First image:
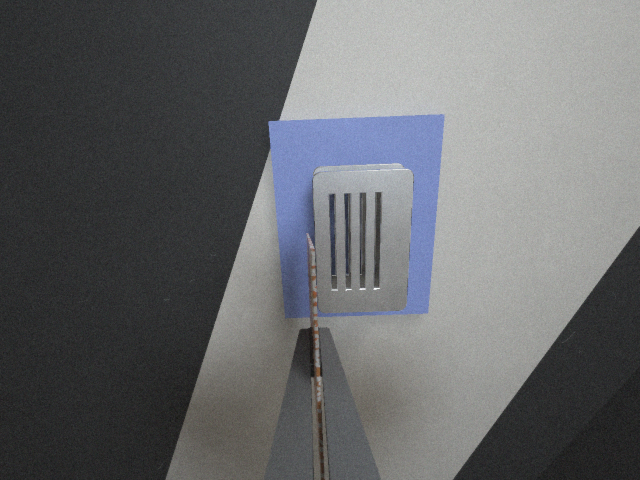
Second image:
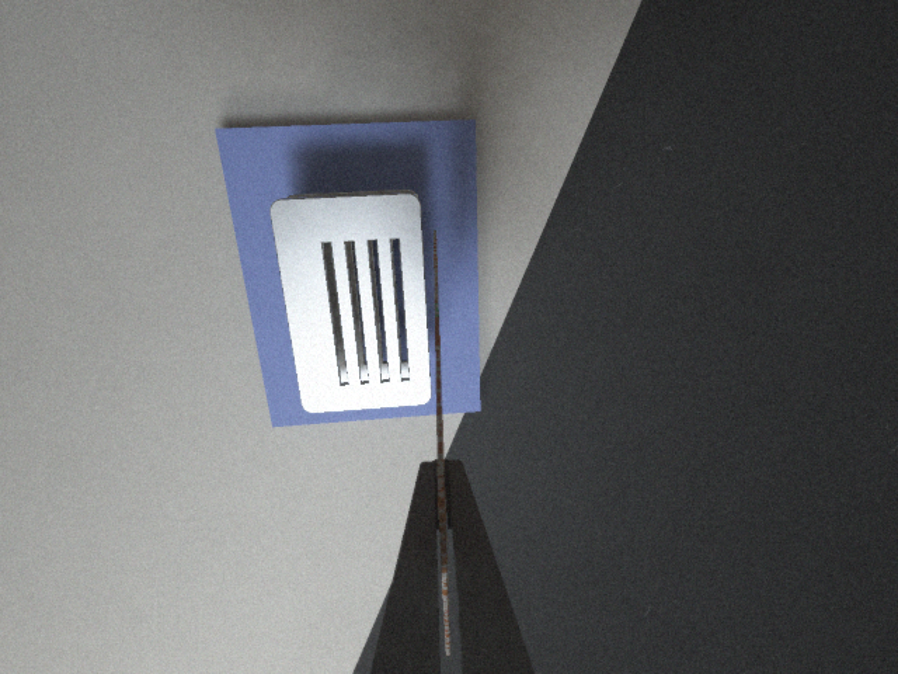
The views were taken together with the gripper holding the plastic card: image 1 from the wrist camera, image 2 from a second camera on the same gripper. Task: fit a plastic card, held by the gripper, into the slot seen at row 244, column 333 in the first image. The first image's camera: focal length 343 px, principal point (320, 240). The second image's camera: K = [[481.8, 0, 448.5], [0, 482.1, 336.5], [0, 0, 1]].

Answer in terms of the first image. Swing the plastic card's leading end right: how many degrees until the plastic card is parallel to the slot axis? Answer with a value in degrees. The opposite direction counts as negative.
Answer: 3
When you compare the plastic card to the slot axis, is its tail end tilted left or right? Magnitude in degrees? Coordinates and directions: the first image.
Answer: 3° right
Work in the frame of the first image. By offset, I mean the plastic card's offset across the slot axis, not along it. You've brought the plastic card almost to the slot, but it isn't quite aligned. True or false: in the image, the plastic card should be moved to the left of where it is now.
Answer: False
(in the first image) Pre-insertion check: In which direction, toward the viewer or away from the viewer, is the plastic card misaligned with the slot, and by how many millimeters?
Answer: Away from the viewer, 10.6 mm
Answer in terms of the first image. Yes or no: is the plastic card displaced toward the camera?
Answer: No
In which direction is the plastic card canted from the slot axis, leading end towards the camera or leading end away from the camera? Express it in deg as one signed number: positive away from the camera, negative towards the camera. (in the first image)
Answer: 17
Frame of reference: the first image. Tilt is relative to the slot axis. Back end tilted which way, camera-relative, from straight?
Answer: Toward the camera.
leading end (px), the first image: (309, 290)
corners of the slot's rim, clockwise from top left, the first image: (329, 194), (335, 194), (337, 289), (332, 290)
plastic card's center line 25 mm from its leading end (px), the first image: (311, 302)
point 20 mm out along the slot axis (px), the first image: (335, 259)
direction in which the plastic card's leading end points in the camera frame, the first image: [-0.05, -0.06, 1.00]
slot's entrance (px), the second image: (400, 313)
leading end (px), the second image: (437, 310)
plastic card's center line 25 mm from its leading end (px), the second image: (439, 362)
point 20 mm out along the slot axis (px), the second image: (399, 331)
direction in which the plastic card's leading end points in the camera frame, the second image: [-0.03, -0.61, 0.79]
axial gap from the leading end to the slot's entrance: 31.3 mm
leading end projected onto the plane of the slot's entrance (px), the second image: (432, 285)
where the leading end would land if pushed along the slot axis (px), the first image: (311, 262)
